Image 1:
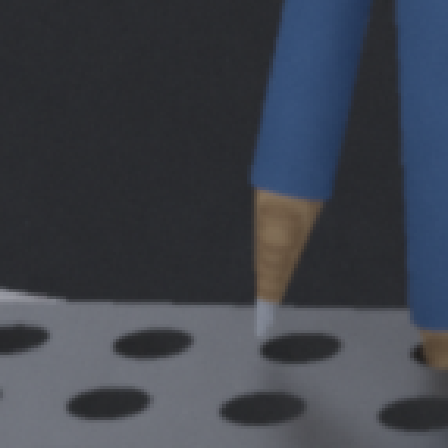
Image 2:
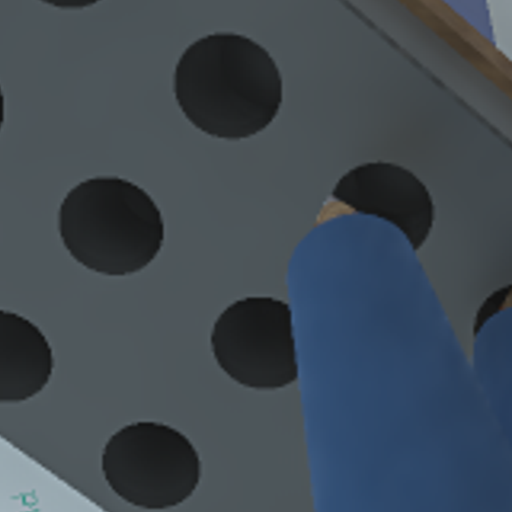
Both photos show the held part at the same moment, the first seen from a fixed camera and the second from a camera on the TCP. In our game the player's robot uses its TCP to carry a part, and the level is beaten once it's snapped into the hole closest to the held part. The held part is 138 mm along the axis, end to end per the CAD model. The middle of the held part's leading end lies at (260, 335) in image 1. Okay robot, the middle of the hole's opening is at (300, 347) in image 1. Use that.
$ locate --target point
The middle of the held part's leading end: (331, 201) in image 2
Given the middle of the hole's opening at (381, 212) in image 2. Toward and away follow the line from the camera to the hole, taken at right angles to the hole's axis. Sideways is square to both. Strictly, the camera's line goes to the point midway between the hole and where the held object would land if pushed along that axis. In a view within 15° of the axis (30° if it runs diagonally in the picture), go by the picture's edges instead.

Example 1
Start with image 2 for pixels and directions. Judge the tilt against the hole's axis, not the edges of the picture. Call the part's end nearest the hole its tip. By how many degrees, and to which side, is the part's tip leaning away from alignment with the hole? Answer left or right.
15 degrees, left
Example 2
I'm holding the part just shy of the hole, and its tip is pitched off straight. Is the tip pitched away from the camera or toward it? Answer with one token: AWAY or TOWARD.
AWAY
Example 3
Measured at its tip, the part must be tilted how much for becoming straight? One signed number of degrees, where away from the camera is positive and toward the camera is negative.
-9°
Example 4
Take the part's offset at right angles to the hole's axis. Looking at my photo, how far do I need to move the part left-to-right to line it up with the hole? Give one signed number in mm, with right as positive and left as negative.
+8.2 mm
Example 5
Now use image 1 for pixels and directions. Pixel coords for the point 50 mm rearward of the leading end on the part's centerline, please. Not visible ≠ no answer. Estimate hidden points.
(308, 100)
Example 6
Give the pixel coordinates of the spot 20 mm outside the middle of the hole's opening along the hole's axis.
(295, 258)
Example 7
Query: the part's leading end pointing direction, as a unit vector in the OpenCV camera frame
[-0.19, 0.91, 0.37]
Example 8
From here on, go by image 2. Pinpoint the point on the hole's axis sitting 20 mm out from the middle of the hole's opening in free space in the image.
(360, 258)
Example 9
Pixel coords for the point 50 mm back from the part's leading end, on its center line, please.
(372, 337)
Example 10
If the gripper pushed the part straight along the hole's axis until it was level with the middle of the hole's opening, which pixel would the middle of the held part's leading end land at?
(335, 194)
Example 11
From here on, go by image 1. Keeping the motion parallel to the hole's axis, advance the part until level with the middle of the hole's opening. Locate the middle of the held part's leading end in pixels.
(262, 351)
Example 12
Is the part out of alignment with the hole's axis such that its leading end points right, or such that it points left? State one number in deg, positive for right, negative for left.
-15
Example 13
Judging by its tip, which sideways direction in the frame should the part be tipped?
Right
